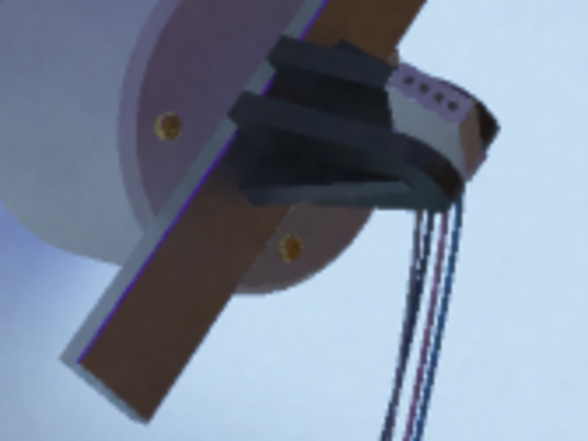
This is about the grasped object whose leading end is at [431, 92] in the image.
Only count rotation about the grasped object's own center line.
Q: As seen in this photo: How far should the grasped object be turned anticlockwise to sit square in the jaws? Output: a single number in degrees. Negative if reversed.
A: 4
